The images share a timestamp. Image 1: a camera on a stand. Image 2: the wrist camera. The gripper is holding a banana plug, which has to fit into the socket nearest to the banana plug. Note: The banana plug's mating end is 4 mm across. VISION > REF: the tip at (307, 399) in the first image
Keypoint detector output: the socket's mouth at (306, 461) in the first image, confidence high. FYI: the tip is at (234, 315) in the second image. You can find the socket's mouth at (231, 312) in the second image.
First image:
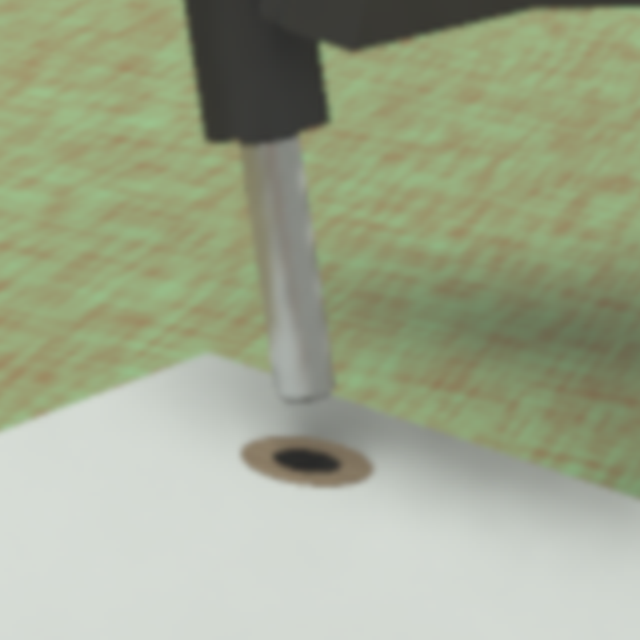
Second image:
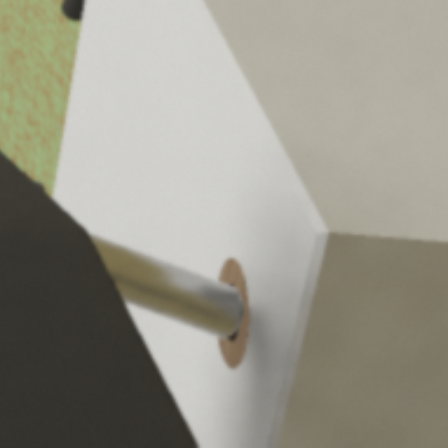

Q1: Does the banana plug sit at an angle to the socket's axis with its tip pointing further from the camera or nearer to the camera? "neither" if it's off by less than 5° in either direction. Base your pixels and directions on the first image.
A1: Nearer
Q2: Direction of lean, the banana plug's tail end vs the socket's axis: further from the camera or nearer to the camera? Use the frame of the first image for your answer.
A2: Further
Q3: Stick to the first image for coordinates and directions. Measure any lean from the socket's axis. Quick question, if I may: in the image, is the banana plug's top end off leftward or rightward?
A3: It is off 15° leftward.
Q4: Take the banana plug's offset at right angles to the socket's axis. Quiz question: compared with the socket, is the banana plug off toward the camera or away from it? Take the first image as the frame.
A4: Away from it
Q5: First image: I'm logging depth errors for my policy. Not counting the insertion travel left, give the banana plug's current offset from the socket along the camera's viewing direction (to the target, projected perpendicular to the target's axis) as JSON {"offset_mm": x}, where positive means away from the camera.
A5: {"offset_mm": 6}
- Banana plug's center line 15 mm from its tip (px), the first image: (274, 176)
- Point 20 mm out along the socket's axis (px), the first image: (345, 164)
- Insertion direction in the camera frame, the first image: [-0.09, 0.94, 0.33]
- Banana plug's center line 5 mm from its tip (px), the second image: (176, 293)
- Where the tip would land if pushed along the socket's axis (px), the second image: (258, 317)
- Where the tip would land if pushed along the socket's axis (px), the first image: (303, 425)
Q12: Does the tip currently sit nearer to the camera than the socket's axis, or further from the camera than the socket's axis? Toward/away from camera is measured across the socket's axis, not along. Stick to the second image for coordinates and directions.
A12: Nearer
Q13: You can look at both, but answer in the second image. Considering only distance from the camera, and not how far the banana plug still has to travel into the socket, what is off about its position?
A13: It is too close to the camera
